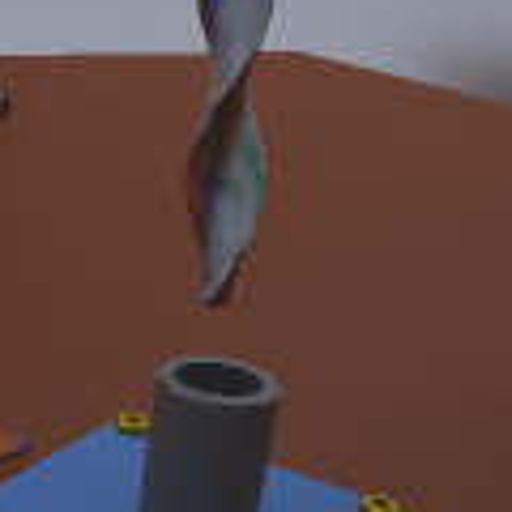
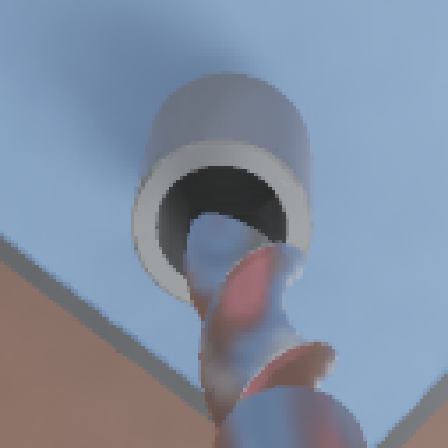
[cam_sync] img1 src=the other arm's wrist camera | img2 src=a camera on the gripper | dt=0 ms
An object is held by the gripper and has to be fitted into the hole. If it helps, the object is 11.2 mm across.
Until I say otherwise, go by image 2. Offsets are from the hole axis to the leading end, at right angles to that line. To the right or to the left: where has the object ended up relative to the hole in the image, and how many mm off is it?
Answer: To the right, 2.2 mm
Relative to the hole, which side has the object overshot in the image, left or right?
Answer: Right
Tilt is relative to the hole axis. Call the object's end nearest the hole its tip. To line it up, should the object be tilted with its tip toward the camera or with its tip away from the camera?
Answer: Tilt it 3° with its tip toward the camera.
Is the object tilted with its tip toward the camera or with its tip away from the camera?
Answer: It's tilted 3° with its tip away from the camera.
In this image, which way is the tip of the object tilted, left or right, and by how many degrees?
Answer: Left, 5 degrees
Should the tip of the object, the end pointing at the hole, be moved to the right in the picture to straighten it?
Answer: Yes
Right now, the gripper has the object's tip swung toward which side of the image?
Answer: Left
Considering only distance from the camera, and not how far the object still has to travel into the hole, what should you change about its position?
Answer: Move it farther from the camera
